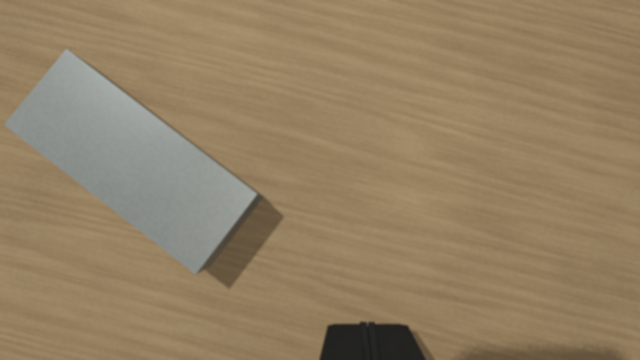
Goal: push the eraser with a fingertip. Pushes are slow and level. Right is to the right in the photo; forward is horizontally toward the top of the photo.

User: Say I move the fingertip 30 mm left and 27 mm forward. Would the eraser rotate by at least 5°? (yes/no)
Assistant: no
